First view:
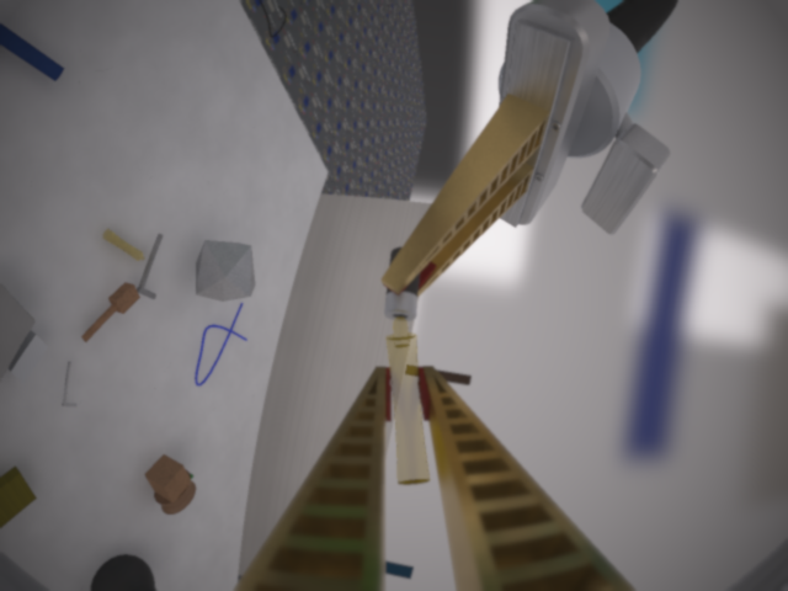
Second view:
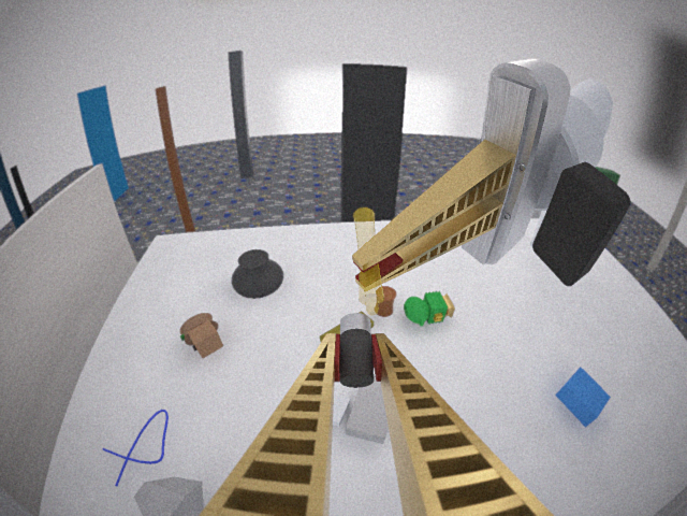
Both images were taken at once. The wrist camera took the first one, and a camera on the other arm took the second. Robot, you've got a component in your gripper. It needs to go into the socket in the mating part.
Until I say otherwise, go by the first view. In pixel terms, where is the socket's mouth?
x=400, y=316
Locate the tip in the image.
x=399, y=318
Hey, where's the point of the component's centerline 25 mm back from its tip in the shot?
x=406, y=397
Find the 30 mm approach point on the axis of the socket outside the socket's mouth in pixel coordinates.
x=391, y=406
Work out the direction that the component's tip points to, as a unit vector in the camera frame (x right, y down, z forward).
[-0.08, -0.93, 0.37]
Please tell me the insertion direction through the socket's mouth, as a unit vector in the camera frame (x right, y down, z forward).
[0.09, -0.92, 0.37]
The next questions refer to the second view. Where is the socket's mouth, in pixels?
x=355, y=321
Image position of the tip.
x=372, y=313
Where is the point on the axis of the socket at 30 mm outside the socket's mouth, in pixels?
x=353, y=263
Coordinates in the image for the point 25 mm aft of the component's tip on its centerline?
x=368, y=259
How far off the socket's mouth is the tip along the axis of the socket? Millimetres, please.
3 mm
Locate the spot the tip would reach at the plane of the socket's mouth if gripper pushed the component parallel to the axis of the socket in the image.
x=373, y=319
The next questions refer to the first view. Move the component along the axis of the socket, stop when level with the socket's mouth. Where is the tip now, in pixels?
x=400, y=310
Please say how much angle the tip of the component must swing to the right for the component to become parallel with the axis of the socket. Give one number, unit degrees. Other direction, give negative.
+10
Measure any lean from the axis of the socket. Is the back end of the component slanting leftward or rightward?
It slants rightward.
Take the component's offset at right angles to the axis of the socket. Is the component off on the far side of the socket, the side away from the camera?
No
